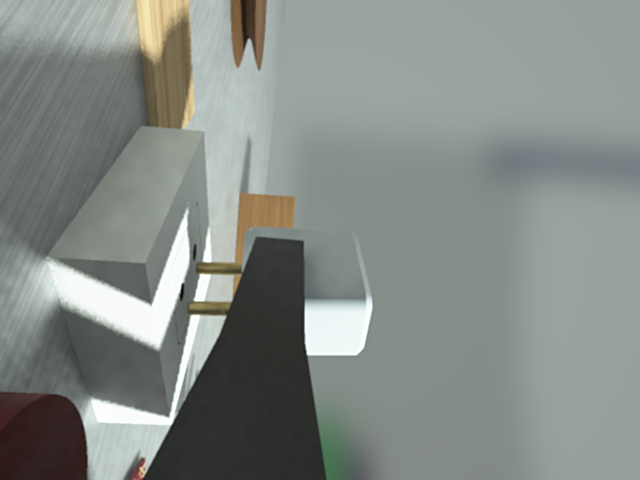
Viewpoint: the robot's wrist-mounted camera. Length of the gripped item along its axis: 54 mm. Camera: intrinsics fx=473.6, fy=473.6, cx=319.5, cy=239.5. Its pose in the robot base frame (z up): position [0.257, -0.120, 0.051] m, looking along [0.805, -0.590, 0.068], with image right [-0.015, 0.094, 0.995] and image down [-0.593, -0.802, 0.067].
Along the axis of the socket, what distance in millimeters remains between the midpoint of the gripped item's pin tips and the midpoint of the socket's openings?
0.8 mm
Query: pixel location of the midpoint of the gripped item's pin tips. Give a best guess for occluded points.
(192, 287)
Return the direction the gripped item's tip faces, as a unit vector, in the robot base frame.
[-0.06, -0.01, -1.00]
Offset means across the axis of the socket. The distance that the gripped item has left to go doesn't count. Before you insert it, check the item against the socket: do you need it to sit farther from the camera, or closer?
Closer
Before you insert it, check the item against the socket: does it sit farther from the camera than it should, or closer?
Farther
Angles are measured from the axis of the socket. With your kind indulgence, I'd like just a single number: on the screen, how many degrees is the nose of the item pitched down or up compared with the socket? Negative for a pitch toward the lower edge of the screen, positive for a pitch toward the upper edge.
-3°
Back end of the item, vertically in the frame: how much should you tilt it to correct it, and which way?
3°, down
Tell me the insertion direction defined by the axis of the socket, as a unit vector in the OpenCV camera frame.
[-1.00, -0.07, -0.07]
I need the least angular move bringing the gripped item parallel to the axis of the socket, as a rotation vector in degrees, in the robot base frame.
[0, -3, 0]
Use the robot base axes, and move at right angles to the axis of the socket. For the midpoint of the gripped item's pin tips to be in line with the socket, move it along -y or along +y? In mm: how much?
+y, 6.7 mm
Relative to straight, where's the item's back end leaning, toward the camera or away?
It's leaning away from the camera.
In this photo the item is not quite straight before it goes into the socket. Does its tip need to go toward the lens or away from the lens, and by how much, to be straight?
Away from the lens, 2°
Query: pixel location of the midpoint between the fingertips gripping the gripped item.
(277, 279)
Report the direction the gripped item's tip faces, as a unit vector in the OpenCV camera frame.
[-0.99, -0.03, -0.11]
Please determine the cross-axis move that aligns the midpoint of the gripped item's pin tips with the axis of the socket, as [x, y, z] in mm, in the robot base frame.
[0.0, 6.7, 0.0]
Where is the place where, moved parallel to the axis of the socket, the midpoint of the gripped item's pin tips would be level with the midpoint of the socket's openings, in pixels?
(190, 287)
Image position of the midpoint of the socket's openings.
(188, 271)
